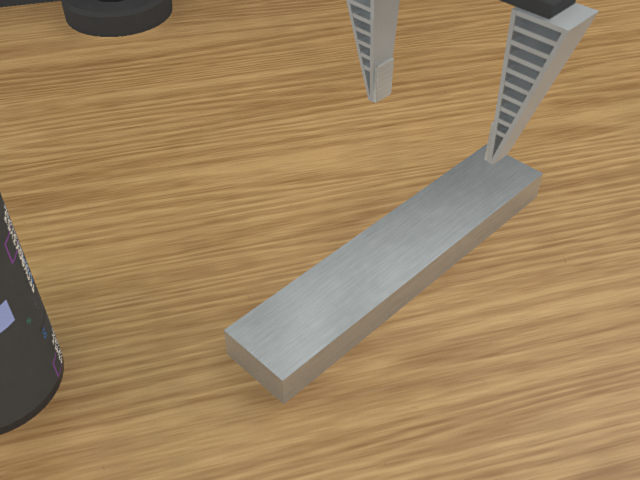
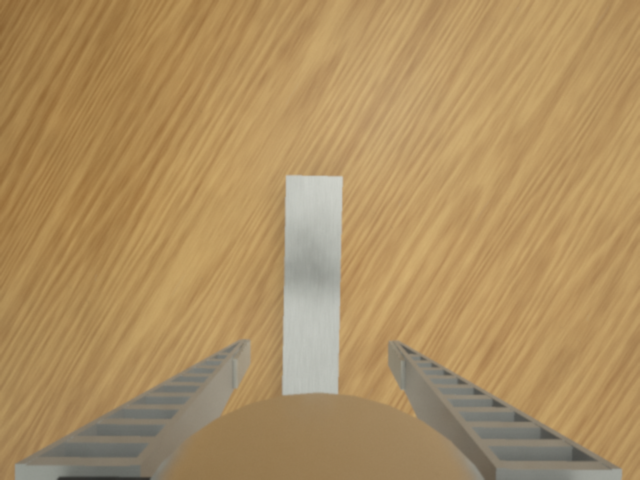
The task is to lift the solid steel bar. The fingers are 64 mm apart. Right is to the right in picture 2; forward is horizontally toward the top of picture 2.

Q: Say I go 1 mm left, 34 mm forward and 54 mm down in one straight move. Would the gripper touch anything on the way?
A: No.
